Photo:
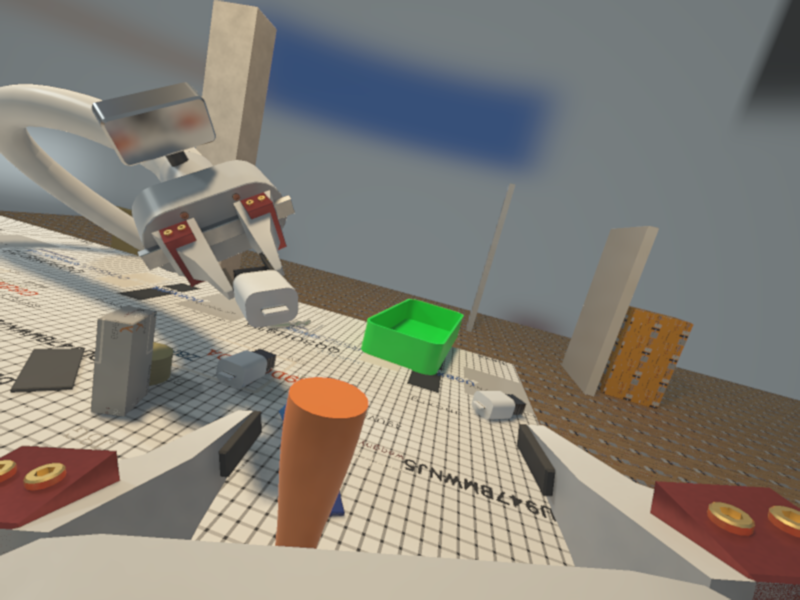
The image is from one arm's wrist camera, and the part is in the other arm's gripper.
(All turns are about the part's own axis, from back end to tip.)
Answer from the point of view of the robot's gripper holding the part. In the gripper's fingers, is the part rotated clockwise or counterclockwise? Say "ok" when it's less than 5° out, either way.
Counterclockwise
